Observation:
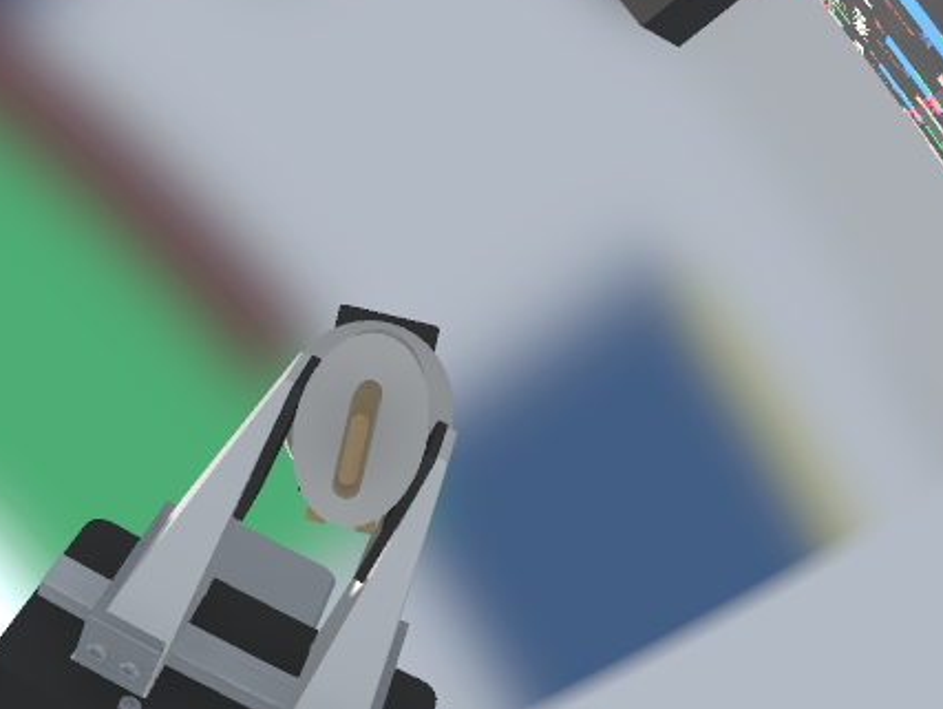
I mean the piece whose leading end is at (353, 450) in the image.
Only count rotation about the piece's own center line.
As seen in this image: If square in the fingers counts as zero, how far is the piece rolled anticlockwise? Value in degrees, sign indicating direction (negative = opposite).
+14
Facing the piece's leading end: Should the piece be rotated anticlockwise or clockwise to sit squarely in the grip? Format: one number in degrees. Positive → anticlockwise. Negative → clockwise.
-14
